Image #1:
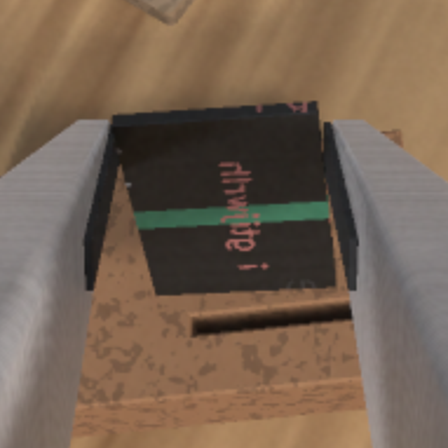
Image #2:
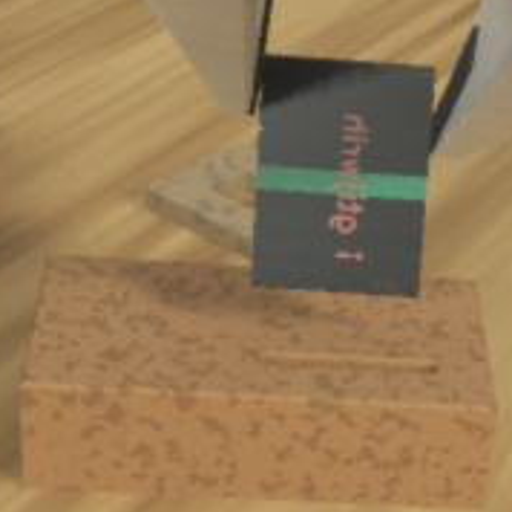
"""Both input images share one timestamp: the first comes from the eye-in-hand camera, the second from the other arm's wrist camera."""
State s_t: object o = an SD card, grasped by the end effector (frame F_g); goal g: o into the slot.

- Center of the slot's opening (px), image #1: (277, 316)
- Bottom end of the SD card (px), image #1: (246, 286)
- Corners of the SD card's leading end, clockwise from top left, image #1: (157, 284), (336, 275), (337, 288), (156, 297)
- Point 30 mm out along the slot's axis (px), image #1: (259, 244)
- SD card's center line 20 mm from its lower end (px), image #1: (226, 183)
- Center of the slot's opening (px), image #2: (351, 362)
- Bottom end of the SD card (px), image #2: (335, 291)
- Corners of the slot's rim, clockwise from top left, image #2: (268, 353), (434, 362), (435, 372), (268, 363)
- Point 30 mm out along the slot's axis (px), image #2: (369, 177)
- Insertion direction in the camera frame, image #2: [-0.10, 0.78, 0.61]
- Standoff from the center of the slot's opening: 11.2 mm
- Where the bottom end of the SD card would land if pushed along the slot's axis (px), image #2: (329, 357)
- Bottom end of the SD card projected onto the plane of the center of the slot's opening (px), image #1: (253, 310)
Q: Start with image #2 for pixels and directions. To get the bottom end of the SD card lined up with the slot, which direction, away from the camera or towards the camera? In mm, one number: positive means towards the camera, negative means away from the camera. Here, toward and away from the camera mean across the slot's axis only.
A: 0.9
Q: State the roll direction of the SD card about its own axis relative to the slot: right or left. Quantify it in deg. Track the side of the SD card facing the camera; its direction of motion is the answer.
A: 4° left
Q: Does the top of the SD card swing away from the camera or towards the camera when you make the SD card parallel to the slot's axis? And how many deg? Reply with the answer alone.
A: 21° towards
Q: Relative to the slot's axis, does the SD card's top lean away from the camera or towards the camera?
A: Away
